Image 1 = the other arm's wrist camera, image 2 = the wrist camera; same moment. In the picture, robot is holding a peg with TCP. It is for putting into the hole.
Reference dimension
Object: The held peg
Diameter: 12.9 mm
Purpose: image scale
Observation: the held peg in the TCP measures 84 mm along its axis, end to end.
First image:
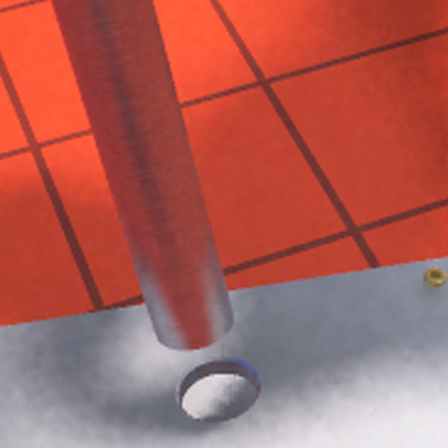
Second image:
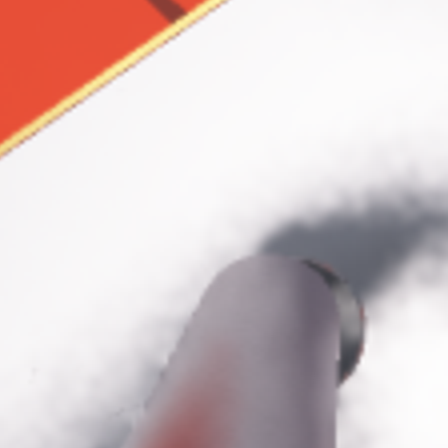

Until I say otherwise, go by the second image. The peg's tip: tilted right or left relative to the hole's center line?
Left
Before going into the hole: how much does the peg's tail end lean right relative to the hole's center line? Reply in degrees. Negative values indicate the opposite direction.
8
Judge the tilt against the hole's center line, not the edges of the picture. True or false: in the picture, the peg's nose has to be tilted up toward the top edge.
False
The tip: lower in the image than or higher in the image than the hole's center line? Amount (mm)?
Higher, 2 mm
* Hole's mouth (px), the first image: [218, 388]
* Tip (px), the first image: [194, 323]
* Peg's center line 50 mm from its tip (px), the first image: [115, 44]
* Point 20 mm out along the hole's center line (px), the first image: [204, 309]
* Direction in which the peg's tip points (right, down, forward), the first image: [0.13, 0.73, 0.67]
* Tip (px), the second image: [268, 325]
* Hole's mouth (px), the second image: [293, 329]
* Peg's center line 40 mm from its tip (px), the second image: [242, 422]
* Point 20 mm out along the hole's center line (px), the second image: [254, 350]
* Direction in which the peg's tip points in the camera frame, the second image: [0.00, -0.07, 1.00]
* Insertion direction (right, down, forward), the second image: [0.14, 0.01, 0.99]
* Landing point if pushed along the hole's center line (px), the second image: [302, 308]
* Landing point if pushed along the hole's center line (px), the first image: [207, 395]
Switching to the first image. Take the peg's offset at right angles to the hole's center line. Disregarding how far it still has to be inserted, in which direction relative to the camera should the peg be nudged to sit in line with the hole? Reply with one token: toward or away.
away
